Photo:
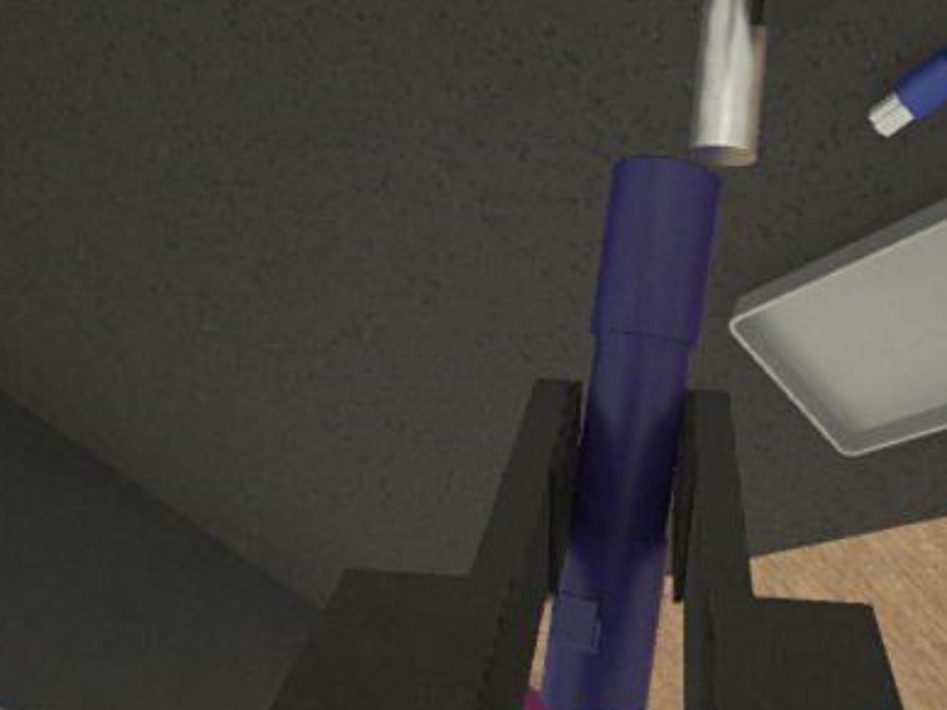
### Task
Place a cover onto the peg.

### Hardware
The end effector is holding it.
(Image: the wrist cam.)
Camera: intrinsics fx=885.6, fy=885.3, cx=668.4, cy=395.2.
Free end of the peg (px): (722, 155)
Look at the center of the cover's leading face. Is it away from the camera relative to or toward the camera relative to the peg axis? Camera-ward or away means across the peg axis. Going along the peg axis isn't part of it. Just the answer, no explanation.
Away
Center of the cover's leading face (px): (667, 173)
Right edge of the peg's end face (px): (755, 159)
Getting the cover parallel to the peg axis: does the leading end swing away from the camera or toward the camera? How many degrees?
0.6 degrees toward
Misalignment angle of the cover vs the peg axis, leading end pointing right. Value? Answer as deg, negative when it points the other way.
+2.2
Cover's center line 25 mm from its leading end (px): (643, 344)
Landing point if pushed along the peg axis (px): (668, 162)
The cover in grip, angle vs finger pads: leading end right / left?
Right
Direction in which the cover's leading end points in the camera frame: [0.14, -0.99, 0.04]
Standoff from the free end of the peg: 1.5 mm
